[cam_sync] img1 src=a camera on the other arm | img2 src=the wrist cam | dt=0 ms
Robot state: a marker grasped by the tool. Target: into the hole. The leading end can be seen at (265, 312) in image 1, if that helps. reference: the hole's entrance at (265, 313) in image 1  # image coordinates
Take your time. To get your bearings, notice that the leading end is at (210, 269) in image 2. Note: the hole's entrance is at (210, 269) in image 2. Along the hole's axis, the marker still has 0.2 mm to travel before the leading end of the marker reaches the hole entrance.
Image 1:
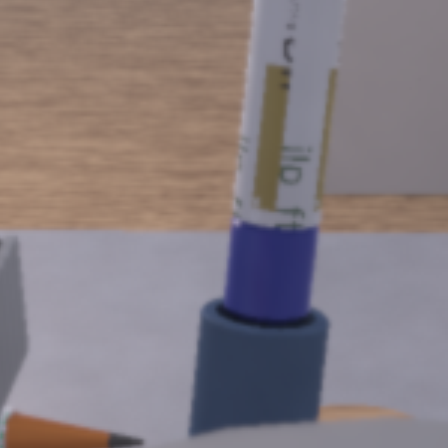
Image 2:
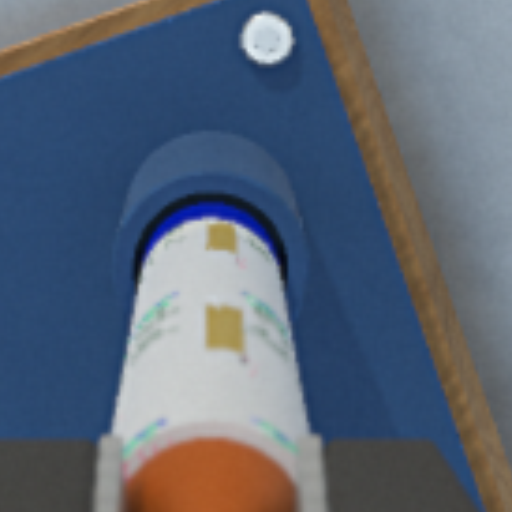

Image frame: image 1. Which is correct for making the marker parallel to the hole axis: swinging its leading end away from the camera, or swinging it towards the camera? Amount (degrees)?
0°

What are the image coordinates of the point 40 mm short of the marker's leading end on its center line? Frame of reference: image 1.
(295, 37)

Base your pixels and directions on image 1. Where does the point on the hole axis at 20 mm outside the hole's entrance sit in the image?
(280, 178)

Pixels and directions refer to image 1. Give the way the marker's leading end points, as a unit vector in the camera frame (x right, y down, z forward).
[-0.12, 0.97, 0.20]

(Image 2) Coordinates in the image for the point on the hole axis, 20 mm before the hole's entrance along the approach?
(210, 298)

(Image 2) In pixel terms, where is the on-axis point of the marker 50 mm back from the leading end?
(210, 351)

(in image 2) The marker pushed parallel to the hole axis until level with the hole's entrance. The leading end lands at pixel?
(210, 269)

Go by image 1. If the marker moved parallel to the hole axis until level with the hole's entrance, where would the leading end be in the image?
(265, 313)
